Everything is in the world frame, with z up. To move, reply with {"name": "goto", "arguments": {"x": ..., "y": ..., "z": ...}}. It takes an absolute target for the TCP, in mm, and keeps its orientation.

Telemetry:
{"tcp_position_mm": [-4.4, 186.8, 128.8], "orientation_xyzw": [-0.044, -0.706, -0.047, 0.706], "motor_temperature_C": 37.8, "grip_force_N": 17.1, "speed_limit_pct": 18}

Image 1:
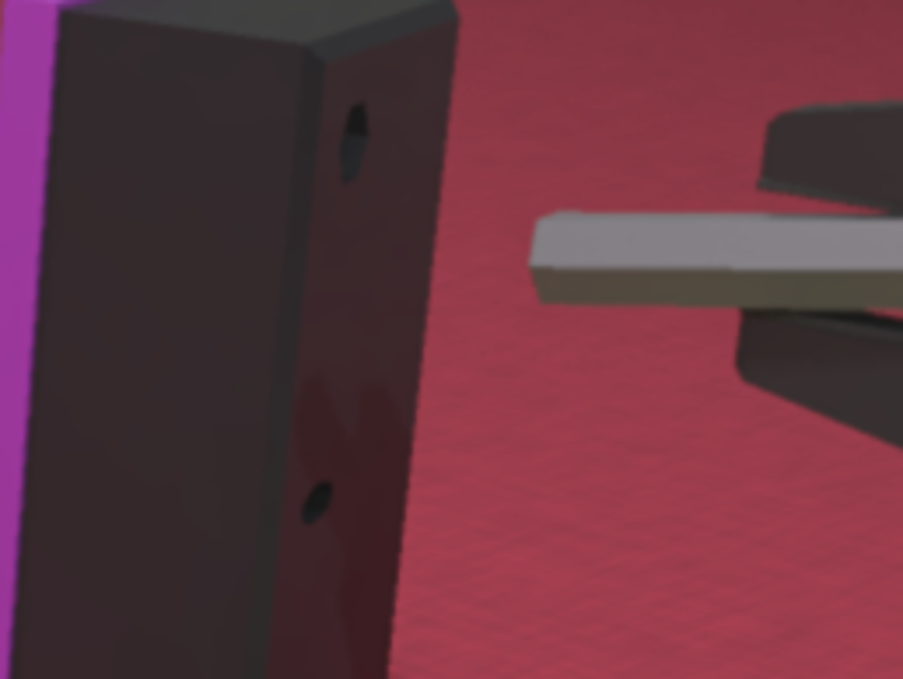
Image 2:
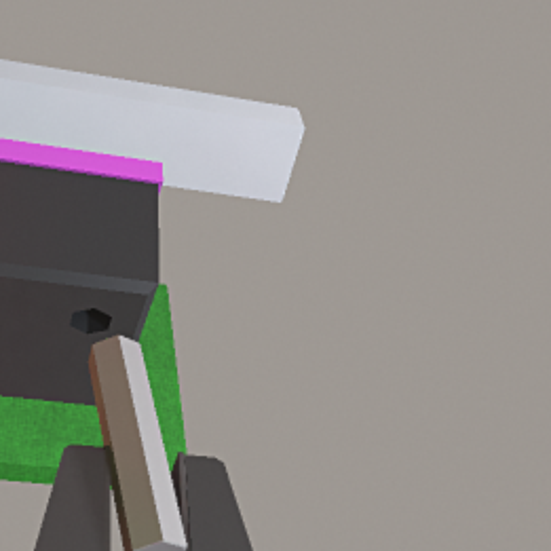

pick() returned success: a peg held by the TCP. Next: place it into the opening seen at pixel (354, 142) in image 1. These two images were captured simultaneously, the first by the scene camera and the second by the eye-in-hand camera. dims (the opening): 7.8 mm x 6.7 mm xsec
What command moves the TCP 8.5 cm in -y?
{"name": "goto", "arguments": {"x": -4.4, "y": 101.8, "z": 128.8}}
